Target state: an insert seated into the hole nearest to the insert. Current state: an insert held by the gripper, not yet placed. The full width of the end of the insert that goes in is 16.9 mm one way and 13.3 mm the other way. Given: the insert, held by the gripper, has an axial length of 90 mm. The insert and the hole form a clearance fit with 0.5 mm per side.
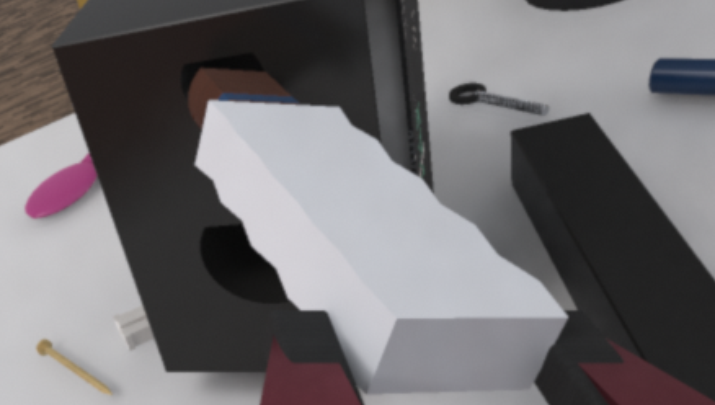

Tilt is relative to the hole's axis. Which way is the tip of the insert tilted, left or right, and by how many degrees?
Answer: Left, 26 degrees
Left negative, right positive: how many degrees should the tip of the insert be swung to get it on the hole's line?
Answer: 26°
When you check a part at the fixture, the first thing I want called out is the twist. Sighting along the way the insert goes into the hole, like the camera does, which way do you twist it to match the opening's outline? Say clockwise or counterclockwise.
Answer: counterclockwise
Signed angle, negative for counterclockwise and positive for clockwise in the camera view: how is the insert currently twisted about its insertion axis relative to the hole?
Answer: 26°
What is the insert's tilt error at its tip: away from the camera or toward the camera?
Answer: The tip is off by 18° away from the camera.
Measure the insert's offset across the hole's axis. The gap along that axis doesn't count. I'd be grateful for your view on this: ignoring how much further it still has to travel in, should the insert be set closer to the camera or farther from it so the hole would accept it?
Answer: farther
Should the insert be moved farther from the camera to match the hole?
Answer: Yes
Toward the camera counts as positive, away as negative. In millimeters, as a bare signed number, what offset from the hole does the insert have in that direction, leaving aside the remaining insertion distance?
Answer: 0.8
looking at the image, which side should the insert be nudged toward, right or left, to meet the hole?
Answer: left
